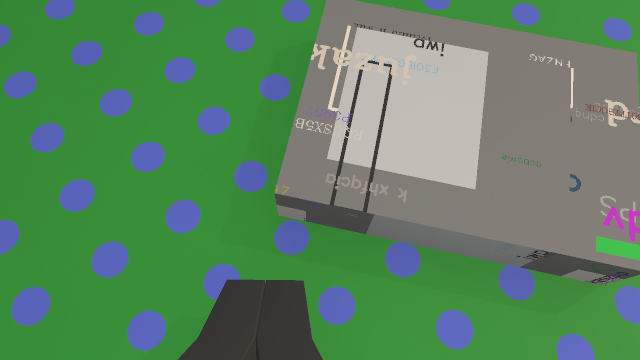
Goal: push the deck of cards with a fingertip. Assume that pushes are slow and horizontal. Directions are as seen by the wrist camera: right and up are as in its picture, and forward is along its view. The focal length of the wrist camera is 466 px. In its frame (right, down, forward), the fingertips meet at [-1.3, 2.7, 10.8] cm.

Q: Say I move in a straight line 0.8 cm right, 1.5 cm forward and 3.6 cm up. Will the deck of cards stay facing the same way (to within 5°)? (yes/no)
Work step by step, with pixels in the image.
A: The push goes from [265, 296] to [303, 147].
In the image, it goes mostly up.
The center of mass is at [458, 133]. Projected to the push's height, it's at [462, 128].
The push's line passes left of the center of mass.
Pushing up, left of the center of mass, turns it clockwise.
Answer: no
